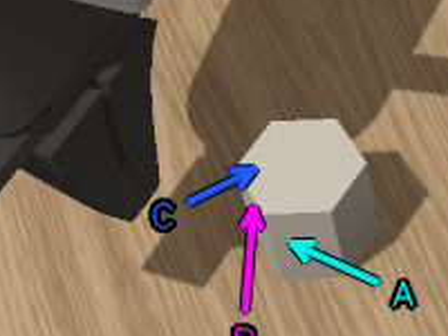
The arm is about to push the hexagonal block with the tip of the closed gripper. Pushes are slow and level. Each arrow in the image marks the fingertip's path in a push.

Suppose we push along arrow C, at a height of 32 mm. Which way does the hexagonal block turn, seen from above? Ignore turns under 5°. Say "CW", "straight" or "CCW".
CW
